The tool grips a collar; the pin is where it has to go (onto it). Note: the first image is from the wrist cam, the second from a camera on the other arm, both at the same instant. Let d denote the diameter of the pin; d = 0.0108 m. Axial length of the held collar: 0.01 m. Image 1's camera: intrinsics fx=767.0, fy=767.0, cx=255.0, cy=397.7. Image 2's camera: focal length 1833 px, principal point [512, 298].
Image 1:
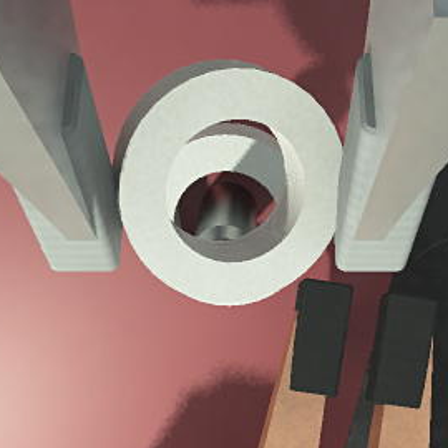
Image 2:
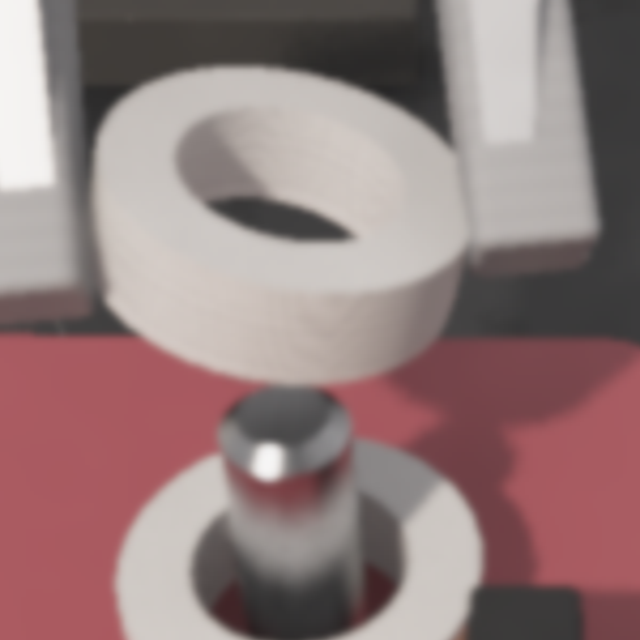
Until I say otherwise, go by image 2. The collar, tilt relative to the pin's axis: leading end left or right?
Left
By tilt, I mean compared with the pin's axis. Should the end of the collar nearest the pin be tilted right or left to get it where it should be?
right
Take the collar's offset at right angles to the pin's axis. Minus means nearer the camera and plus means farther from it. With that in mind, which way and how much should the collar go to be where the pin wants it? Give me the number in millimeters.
-14 mm
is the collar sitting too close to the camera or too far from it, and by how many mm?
too far from the camera, 14 mm
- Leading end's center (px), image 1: [221, 176]
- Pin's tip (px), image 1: [223, 261]
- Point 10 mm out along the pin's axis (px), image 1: [221, 286]
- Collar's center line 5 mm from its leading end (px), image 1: [229, 185]
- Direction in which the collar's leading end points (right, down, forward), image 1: [-0.25, -0.49, 0.83]
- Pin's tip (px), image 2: [283, 414]
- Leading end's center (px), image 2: [271, 263]
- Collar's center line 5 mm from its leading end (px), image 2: [281, 216]
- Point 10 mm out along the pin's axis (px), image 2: [272, 321]
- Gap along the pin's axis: 4 mm
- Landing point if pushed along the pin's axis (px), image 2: [275, 299]
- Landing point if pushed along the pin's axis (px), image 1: [222, 169]
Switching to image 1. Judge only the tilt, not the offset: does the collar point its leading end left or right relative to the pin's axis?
Left
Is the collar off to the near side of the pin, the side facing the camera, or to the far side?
near
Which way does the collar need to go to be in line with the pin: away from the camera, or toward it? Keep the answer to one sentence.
It needs to go away from the camera.
